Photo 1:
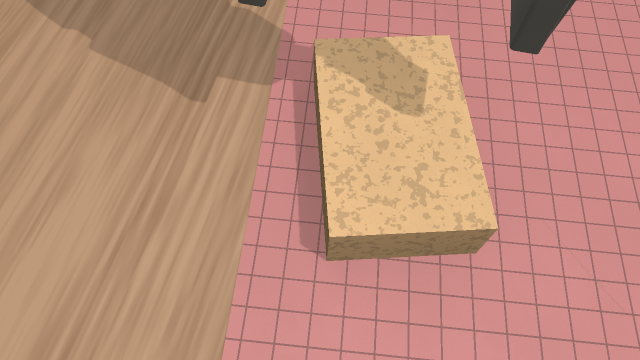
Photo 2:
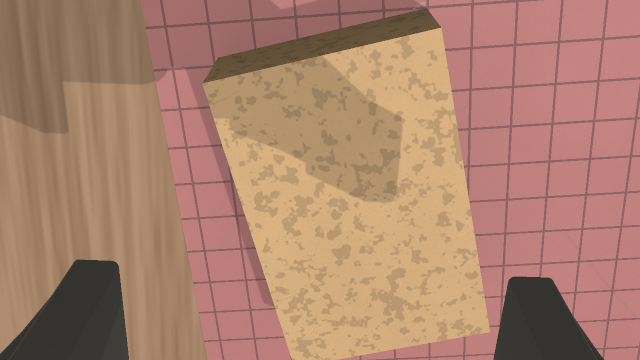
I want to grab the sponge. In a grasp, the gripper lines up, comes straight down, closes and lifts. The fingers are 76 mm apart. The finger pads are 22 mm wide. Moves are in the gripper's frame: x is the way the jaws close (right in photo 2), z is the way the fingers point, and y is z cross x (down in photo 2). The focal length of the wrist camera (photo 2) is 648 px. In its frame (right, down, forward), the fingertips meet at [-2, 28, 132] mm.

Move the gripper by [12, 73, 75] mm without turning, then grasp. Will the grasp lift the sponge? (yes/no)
no
